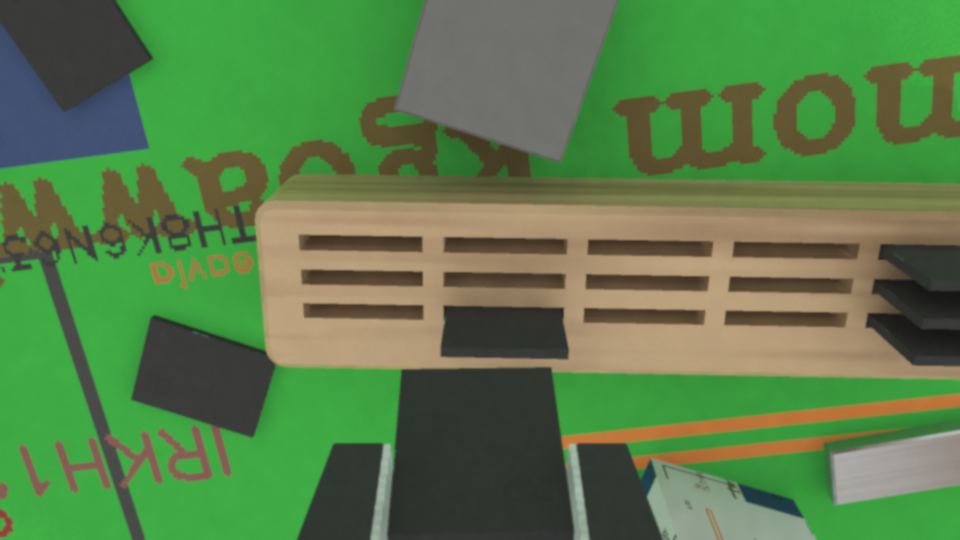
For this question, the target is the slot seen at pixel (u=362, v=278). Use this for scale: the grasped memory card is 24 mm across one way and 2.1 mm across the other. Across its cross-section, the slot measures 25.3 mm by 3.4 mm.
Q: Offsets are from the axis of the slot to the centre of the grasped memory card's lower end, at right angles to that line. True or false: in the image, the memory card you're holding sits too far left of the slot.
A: False

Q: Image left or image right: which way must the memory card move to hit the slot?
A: Image left

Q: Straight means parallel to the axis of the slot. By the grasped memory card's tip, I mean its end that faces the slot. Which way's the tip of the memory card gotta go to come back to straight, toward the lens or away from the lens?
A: Away

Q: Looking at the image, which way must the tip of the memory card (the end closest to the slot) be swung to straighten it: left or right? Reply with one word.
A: right
